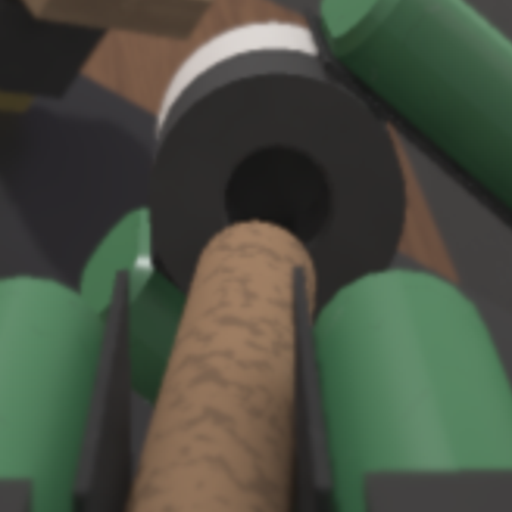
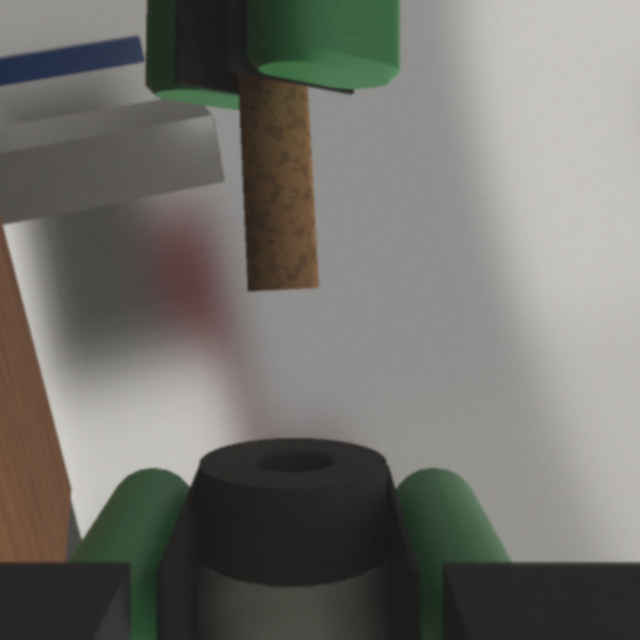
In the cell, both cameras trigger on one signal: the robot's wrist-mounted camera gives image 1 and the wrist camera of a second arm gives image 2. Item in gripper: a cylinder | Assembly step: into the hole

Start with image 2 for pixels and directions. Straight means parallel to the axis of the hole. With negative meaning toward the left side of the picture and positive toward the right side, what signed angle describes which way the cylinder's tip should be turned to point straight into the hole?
-3°
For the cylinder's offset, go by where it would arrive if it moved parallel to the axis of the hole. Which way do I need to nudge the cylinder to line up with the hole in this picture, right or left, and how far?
Right, 1.4 mm
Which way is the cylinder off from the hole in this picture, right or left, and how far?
Left, 1.4 mm
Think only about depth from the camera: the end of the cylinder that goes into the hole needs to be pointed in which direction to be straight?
Away from the camera
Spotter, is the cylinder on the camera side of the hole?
No
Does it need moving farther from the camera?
No.
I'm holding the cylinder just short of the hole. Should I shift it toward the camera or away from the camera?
I should shift it toward the camera.
